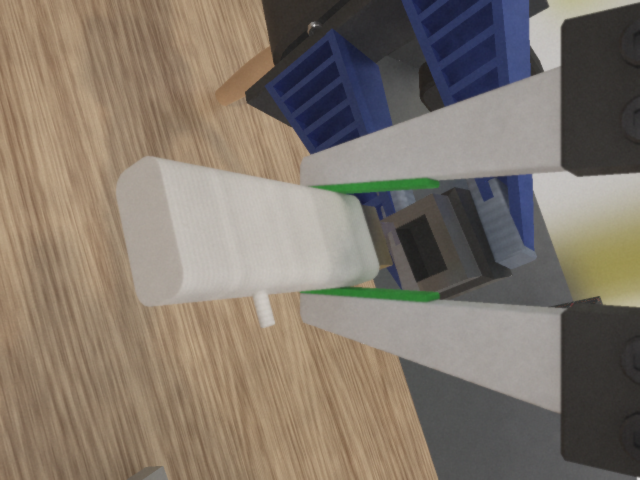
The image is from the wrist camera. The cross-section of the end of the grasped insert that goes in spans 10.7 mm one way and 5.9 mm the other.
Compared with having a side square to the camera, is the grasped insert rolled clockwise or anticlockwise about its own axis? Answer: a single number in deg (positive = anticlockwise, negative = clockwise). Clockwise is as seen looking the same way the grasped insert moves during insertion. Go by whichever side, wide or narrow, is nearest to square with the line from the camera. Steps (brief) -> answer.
Across its tip, its midline runs from [362, 214] to [379, 268]
Square to the camera, that would run from [372, 212] to [369, 270]
So it's rolled about 22° anticlockwise
Answer: 22
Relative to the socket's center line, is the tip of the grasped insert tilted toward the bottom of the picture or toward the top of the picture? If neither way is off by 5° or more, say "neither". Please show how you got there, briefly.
Tip at [370, 241]
30 mm back along its center line: [259, 236]
If it were straight, that would be at [251, 243]
The difference has a component of 6.8 px toward the top of the picture
At about 7.79 px/mm, that's 6.8 / 7.79 = 0.9 mm
Its rear end leans asin(0.9 / 30) = 2° that way, so its tip points toward the bottom of the picture
Answer: neither
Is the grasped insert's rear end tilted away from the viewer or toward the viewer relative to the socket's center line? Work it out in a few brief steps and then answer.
Tip at [370, 241]
30 mm back along its center line: [259, 236]
If it were straight, that would be at [251, 243]
The difference has a component of 8.6 px toward the viewer
At about 5.67 px/mm, that's 8.6 / 5.67 = 1.5 mm
Its rear end leans asin(1.5 / 30) = 3° that way, so its tip points away from the viewer
Answer: toward
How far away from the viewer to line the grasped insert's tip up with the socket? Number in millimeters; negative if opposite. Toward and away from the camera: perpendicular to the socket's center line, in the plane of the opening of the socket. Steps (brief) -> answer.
Tip at [370, 241], socket at [420, 248]
Gap along the axis ≈ 18.5 mm
Pushed straight in, it lands at [417, 240]
Its miss has a component of 3.2 px away from the viewer
Scale that way ≈ 4.48 px/mm
Offset = 3.2 / 4.48 = 0.7 mm
Answer: -0.7
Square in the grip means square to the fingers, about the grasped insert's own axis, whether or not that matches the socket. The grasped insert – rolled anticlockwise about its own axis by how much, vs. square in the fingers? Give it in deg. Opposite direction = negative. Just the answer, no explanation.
20
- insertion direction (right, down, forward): [0.60, -0.01, 0.80]
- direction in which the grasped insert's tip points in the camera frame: [0.55, 0.02, 0.83]
